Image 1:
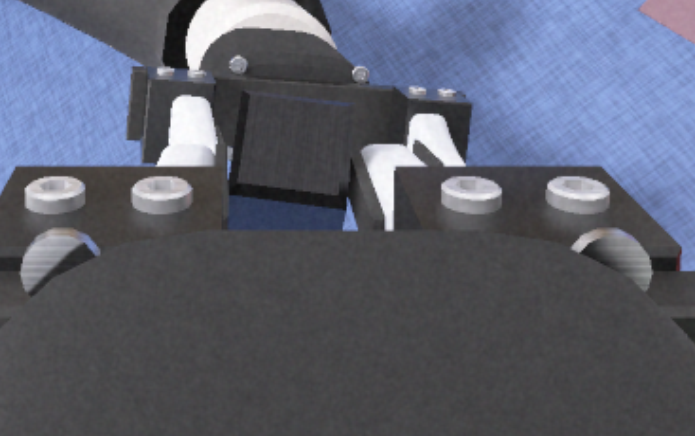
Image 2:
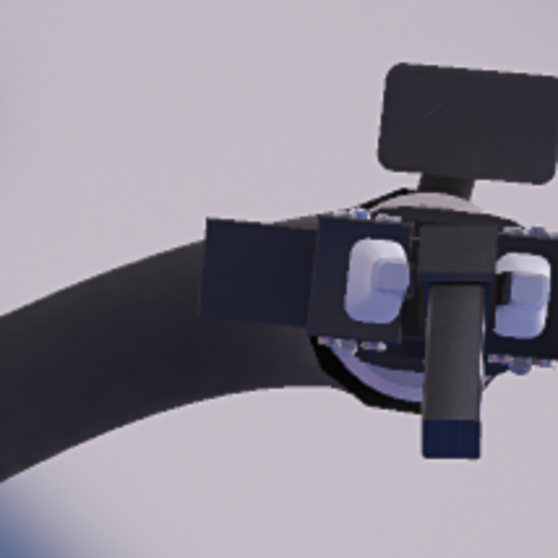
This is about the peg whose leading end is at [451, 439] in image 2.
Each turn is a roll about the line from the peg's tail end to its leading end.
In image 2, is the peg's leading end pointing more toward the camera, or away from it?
toward
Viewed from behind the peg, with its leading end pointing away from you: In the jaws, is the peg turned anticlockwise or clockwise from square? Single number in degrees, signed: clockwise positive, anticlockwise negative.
8
